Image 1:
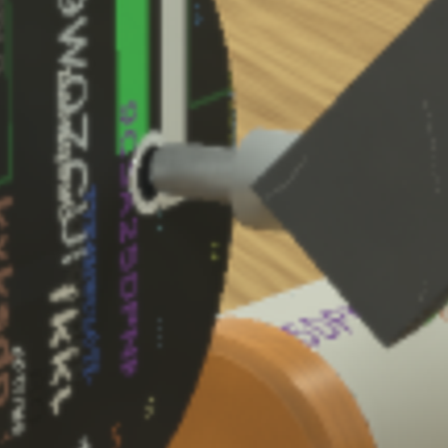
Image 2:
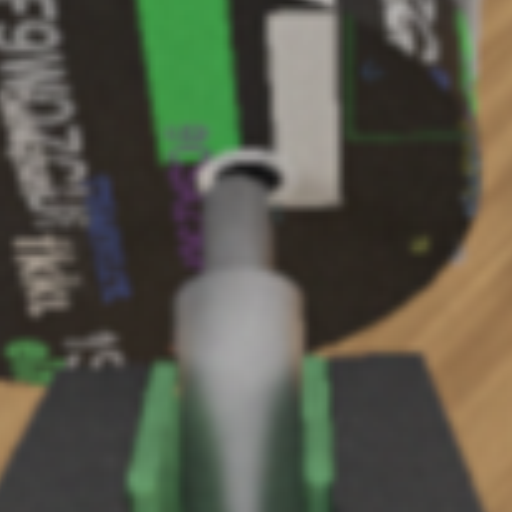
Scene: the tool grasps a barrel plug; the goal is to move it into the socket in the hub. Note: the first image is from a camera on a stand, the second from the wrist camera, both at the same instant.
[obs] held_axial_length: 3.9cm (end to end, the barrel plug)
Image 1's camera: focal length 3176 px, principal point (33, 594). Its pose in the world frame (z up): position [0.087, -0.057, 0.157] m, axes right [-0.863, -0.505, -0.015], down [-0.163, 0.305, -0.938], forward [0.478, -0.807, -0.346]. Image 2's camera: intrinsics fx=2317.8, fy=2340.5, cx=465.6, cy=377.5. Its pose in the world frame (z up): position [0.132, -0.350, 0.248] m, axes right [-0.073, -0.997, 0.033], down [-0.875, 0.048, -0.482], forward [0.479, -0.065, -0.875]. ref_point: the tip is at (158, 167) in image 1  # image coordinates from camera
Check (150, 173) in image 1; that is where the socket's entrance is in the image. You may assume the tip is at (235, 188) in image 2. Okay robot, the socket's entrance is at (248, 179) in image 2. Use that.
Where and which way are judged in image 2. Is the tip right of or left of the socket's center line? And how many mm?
1.1 mm left

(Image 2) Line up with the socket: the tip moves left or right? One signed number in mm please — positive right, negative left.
1.1

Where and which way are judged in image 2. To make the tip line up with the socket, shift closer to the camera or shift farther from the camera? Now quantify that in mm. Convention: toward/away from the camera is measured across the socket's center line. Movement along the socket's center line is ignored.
0.9 mm farther

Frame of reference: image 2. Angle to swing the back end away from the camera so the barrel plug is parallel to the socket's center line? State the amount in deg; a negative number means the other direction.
0

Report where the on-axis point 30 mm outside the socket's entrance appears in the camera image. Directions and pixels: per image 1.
(414, 203)

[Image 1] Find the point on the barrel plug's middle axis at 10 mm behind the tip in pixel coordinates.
(244, 177)

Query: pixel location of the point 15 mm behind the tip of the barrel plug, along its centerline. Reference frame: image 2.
(240, 344)

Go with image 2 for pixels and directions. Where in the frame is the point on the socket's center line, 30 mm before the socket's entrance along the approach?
(258, 499)

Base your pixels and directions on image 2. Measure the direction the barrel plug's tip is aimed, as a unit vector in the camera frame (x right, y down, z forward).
[-0.07, -0.87, 0.48]

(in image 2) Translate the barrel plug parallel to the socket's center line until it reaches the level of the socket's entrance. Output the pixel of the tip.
(235, 173)

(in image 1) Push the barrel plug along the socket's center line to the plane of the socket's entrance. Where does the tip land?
(145, 166)
